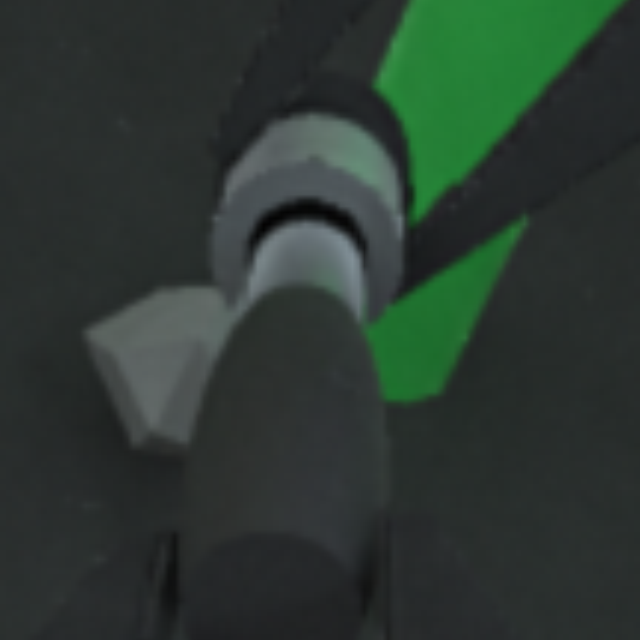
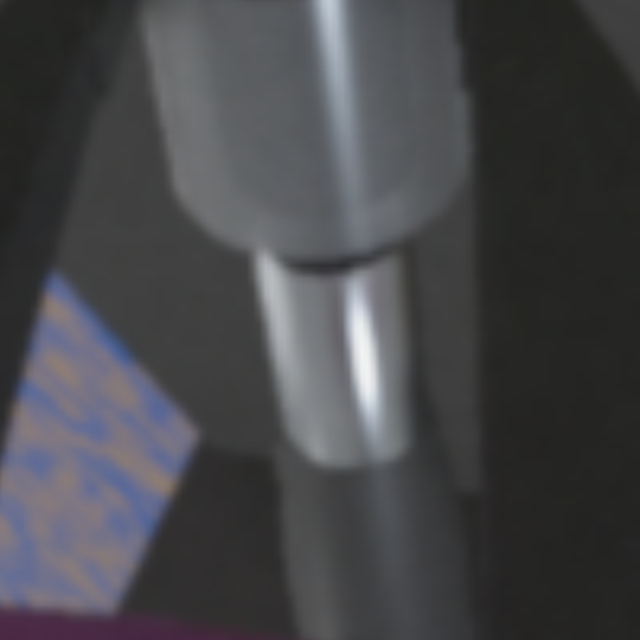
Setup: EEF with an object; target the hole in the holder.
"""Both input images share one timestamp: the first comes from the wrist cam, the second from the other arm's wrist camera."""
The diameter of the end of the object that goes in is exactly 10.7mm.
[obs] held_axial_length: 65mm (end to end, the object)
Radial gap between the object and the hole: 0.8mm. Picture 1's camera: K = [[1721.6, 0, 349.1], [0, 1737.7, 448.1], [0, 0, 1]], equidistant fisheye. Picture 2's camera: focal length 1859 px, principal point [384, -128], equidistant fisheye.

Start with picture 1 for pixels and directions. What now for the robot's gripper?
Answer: It's lined up and straight, so slide it straight in.
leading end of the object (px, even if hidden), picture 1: [307, 274]
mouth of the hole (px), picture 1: [306, 256]
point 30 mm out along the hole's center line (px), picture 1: [294, 367]
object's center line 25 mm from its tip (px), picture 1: [297, 370]
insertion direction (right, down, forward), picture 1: [0.01, -0.41, 0.91]
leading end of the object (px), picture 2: [331, 223]
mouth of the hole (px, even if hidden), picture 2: [321, 156]
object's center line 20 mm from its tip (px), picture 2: [357, 417]
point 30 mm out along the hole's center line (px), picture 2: [360, 449]
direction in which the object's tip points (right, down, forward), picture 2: [-0.08, -0.84, -0.53]
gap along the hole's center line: 5.9 mm
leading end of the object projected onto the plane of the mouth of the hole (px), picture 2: [323, 158]
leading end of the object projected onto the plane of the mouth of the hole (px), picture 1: [309, 256]
